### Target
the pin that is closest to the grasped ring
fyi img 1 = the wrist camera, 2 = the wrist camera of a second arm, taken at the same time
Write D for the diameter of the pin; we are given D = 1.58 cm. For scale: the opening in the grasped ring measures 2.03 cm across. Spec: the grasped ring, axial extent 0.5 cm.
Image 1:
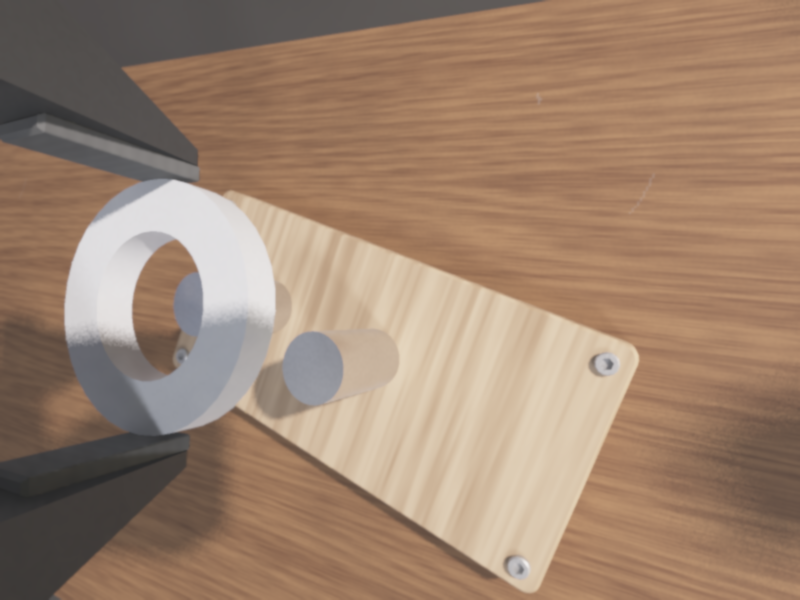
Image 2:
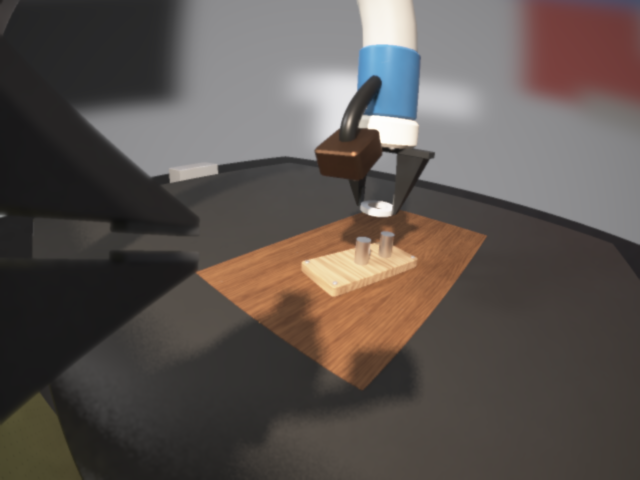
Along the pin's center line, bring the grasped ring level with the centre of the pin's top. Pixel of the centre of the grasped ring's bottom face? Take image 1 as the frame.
(321, 310)
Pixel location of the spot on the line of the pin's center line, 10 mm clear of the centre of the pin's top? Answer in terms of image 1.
(281, 372)
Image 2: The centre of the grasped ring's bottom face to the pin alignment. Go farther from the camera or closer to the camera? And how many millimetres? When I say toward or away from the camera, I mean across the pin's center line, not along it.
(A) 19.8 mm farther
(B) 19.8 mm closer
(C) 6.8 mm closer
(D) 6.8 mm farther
D
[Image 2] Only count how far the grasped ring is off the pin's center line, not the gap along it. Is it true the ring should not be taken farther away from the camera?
No
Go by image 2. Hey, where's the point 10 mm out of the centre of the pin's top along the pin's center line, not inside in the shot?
(364, 231)
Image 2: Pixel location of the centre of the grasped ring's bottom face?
(377, 210)
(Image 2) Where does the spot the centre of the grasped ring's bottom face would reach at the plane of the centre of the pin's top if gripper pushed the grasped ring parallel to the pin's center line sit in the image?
(373, 243)
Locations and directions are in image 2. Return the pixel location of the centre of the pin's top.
(363, 239)
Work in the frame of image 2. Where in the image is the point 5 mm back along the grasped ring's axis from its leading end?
(377, 206)
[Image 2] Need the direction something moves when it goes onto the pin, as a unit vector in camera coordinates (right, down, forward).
[-0.05, 0.92, 0.39]
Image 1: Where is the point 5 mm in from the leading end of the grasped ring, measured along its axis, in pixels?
(149, 305)
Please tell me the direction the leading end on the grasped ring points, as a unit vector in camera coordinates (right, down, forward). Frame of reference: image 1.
[0.40, 0.05, 0.92]
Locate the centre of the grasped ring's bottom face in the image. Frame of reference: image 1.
(179, 307)
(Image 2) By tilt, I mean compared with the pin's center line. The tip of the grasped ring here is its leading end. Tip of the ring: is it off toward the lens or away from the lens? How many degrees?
Away from the lens, 1.9°
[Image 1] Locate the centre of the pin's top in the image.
(312, 368)
